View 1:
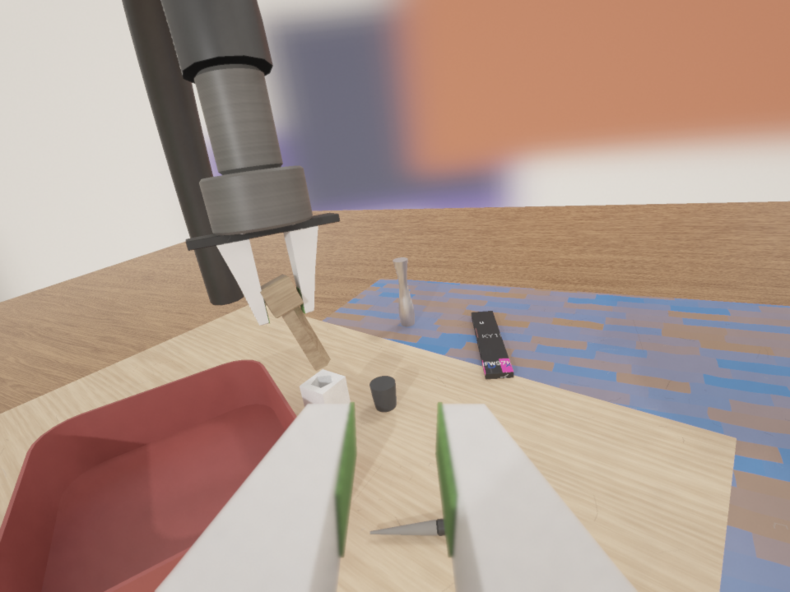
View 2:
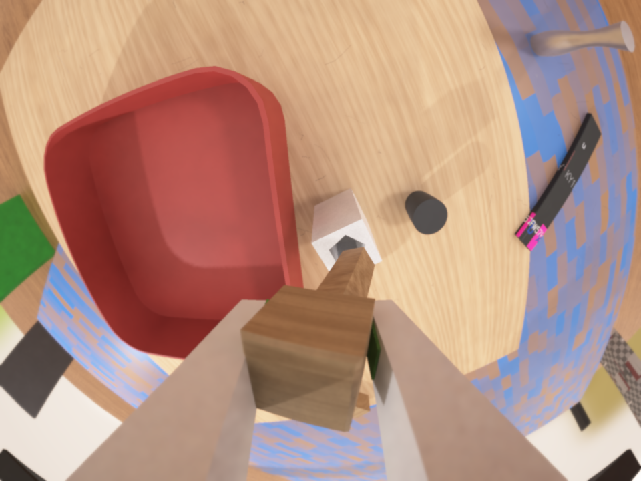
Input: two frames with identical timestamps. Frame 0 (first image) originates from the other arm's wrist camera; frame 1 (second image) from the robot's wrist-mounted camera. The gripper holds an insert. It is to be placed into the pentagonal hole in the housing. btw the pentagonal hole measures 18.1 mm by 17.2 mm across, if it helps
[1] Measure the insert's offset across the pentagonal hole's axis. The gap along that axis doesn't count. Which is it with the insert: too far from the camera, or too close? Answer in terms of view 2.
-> Too close to the camera, 1.4 mm.

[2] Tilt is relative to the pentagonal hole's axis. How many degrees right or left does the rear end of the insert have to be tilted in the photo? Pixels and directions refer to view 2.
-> 12° right.

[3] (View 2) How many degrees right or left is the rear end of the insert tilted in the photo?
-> 12° left.

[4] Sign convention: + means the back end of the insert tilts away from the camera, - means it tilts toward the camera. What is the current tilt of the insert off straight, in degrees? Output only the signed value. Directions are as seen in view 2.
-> -15

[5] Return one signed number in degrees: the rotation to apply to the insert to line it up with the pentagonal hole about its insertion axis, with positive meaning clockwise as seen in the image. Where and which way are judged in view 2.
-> -28

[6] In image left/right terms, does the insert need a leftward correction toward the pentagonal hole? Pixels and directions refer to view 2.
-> Yes
